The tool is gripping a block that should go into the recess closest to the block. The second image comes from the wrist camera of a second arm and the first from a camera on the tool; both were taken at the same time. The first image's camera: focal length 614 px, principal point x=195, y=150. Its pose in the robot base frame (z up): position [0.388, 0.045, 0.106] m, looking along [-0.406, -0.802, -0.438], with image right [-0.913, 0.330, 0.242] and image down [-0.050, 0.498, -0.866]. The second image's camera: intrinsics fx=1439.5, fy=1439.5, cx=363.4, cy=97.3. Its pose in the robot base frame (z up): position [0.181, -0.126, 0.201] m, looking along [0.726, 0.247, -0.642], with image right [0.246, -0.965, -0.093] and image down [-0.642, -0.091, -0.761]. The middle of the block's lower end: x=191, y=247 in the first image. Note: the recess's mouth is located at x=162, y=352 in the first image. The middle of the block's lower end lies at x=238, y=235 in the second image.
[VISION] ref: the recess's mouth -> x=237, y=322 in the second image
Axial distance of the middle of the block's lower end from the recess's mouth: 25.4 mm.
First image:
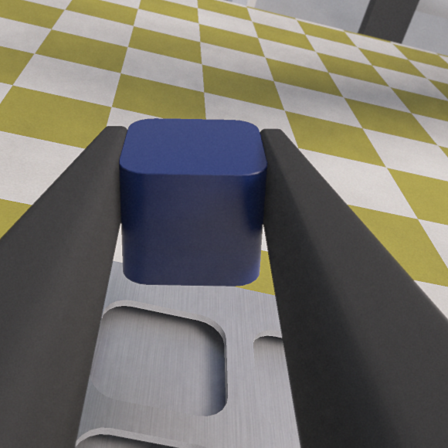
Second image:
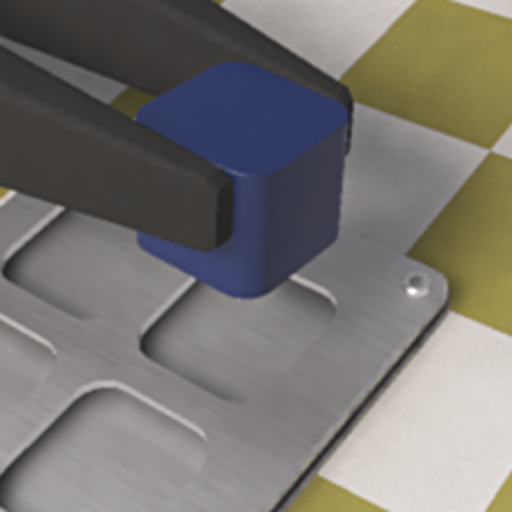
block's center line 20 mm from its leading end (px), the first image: x=193, y=160
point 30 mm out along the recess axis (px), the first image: x=195, y=243
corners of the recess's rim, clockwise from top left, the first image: x=107, y=295, x=225, y=320, x=228, y=421, x=84, y=393
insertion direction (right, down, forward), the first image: [-0.24, 0.87, 0.44]
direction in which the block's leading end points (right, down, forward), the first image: [-0.02, 0.92, 0.40]
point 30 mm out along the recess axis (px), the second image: x=210, y=203
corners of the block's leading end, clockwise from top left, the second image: x=121, y=239, x=227, y=170, x=351, y=230, x=250, y=309
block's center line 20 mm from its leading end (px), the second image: x=242, y=134
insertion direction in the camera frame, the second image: [0.09, 0.76, 0.64]
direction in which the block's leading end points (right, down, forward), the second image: [-0.08, 0.85, 0.52]
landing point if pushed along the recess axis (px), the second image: x=259, y=334
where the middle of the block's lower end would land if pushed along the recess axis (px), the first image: x=164, y=335

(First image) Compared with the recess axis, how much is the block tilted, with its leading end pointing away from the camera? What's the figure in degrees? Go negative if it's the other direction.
-1

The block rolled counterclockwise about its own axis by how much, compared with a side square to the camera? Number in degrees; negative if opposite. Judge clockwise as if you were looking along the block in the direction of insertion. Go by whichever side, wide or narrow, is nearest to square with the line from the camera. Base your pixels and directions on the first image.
0

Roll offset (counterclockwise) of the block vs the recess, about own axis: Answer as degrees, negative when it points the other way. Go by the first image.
1

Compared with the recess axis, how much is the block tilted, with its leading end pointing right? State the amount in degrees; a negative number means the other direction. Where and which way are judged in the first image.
13

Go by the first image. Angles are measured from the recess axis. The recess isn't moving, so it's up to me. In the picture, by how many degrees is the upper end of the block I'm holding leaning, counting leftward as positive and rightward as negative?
13°

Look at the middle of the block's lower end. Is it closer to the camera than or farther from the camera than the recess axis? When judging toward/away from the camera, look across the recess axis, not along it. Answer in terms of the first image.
farther

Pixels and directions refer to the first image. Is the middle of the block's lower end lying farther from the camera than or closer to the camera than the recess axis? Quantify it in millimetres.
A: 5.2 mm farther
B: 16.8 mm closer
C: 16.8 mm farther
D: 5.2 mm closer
A

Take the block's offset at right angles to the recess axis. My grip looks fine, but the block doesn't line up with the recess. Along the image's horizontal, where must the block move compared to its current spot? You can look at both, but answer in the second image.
To the left of it.

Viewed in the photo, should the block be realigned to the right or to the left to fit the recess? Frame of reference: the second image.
Left
